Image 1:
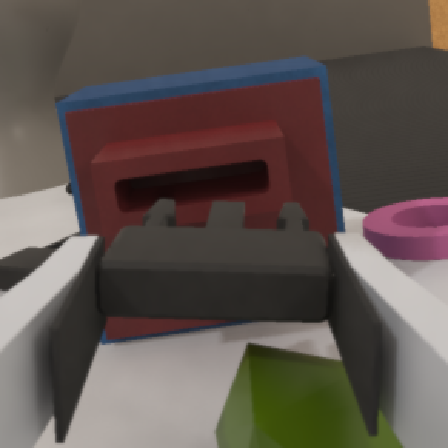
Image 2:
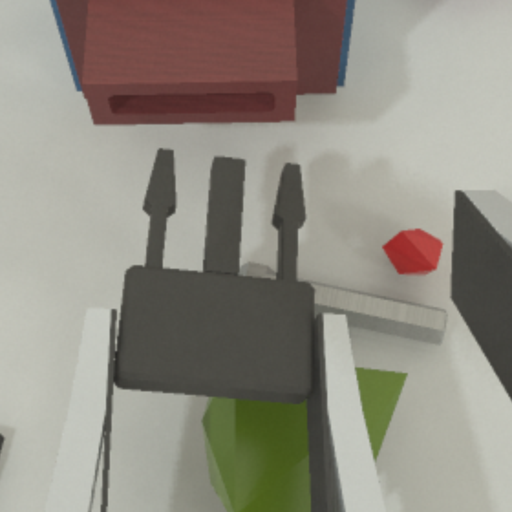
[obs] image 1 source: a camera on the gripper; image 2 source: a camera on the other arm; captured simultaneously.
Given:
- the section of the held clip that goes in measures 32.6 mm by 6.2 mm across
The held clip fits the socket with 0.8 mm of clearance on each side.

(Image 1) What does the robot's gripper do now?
Swing the held clip's tail end 4° right, pivoting on its leading end. Roll it 9° counterclockwise, as seen from its tail end. Shift the held clip 7.8 mm left and 3.8 mm up in the image. Then slide it straight in.

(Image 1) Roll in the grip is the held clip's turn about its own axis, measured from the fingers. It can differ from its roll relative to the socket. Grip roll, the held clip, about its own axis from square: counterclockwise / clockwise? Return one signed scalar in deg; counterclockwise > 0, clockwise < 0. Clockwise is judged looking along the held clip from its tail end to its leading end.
-1
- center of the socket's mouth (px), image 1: (192, 186)
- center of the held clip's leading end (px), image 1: (228, 215)
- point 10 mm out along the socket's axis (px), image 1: (191, 196)
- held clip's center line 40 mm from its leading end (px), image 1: (216, 278)
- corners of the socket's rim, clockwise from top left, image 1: (113, 180), (266, 158), (271, 192), (119, 214)
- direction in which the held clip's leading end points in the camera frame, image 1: [0.02, -0.22, 0.98]
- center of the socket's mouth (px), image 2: (192, 103)
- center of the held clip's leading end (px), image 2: (228, 163)
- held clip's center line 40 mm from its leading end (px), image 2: (214, 353)
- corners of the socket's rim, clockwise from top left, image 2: (107, 95), (275, 92), (274, 111), (111, 114)
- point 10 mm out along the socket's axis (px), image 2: (191, 146)
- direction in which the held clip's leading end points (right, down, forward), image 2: [0.04, -0.87, 0.49]
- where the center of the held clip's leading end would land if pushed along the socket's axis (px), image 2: (227, 114)
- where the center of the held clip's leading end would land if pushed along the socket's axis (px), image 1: (227, 202)

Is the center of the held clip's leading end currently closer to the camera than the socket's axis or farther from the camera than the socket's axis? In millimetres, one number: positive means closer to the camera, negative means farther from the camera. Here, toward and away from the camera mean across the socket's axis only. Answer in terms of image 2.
-4.4

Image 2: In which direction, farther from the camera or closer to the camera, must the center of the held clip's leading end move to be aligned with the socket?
closer
